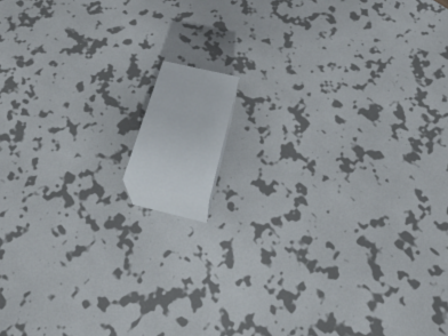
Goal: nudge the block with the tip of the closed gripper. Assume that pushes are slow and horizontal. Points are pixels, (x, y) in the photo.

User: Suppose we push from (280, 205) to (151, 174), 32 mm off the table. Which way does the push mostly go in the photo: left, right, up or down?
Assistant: left

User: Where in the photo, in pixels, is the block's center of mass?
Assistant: (185, 142)

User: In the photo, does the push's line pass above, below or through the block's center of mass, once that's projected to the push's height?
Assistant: Below it

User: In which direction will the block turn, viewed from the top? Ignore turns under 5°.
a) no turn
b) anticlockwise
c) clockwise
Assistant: c
